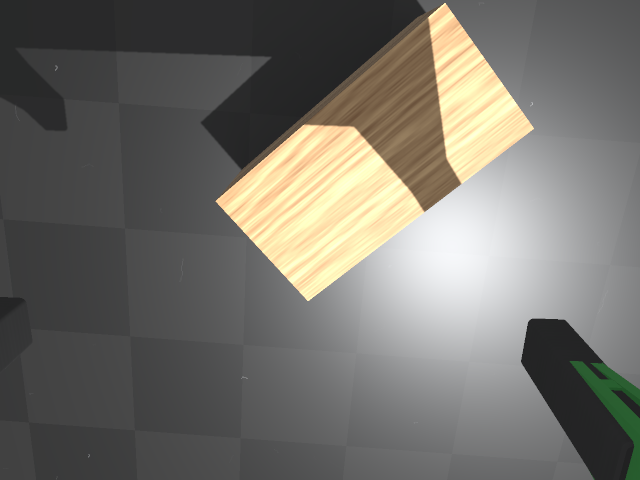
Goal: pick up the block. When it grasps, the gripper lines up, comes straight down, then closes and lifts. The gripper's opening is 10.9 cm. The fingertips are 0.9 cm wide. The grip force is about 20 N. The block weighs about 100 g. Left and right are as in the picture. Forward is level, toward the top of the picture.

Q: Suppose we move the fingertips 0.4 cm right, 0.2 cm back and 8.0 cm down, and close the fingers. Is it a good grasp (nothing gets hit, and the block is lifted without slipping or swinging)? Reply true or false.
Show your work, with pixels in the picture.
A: Open fingertips: (161, 224) and (458, 236)
Their height above the table: 1.5 cm
Way in: clear.
The fingers overlap it by 3.3 cm from their tips.
They meet a corner or a slope.
That's too steep for friction to hold.
Answer: false
